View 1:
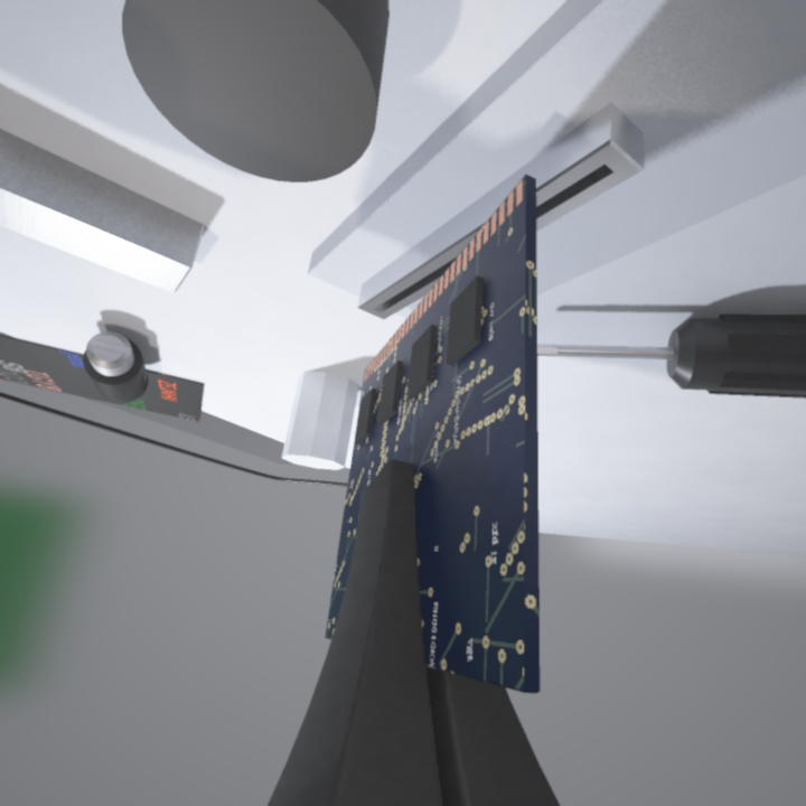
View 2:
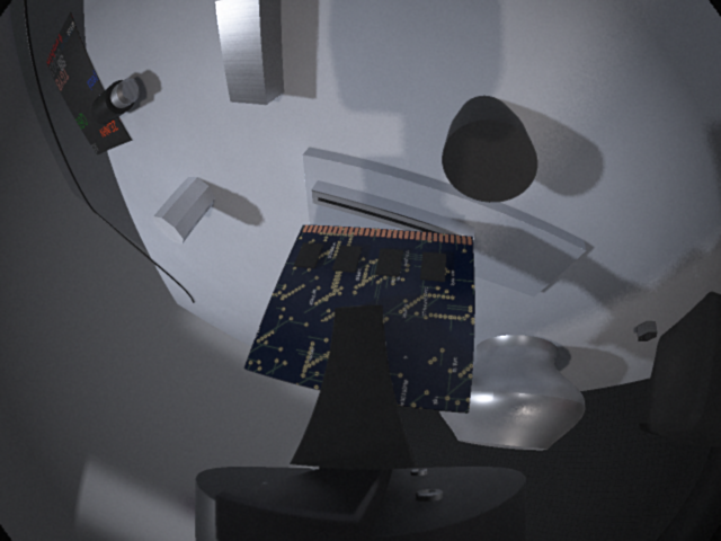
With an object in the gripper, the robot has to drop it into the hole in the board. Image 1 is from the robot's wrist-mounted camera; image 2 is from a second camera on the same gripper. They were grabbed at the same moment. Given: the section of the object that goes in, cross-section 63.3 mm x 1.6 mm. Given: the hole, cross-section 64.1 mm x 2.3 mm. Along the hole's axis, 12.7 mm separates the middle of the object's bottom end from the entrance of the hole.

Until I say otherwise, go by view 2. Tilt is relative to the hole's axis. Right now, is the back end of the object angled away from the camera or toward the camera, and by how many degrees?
Toward the camera, 2 degrees

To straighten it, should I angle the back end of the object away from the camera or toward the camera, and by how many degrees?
Away from the camera, 2 degrees

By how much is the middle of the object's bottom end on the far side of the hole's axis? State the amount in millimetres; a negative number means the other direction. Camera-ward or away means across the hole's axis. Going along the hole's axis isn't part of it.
-7.3

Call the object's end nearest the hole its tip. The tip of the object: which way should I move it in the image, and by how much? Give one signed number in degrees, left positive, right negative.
-6°

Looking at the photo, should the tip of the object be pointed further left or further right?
It should be pointed further right.

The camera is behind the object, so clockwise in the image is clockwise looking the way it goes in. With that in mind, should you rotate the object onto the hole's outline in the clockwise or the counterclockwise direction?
Rotate it in the clockwise direction.

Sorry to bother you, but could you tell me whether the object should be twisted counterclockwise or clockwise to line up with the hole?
Clockwise
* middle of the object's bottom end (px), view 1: (425, 301)
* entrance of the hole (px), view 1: (463, 258)
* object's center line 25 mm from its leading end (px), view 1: (412, 429)
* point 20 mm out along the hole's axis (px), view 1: (452, 351)
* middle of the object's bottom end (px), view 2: (384, 229)
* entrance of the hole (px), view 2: (390, 219)
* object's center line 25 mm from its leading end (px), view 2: (370, 289)
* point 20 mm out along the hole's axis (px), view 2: (376, 257)
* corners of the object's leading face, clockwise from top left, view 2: (305, 224), (469, 235), (469, 238), (306, 227)
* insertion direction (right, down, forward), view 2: [0.31, -0.80, 0.51]
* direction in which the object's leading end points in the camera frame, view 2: [0.21, -0.81, 0.54]
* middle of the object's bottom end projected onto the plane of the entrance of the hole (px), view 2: (392, 206)
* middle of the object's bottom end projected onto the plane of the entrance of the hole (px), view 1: (433, 242)

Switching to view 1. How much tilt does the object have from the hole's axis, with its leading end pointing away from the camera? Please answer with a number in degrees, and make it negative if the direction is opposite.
6

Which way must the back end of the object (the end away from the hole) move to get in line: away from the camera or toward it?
Away from the camera

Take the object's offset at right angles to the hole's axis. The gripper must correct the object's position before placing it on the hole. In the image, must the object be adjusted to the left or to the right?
To the right

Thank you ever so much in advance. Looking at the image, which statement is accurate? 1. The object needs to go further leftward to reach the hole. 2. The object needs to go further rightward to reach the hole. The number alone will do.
2
